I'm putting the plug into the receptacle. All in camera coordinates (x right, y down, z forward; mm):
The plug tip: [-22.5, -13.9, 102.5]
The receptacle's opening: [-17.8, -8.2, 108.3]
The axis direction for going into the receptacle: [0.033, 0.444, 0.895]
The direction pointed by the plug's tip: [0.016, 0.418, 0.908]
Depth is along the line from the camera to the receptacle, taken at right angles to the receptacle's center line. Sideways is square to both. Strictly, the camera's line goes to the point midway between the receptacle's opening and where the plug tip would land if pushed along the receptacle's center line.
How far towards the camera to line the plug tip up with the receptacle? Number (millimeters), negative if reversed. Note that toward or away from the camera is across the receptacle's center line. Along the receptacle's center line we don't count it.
4
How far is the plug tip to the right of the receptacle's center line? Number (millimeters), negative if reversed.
-3
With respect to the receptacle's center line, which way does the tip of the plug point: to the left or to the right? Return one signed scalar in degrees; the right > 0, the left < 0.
0
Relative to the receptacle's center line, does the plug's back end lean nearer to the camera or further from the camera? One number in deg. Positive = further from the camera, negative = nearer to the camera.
-2
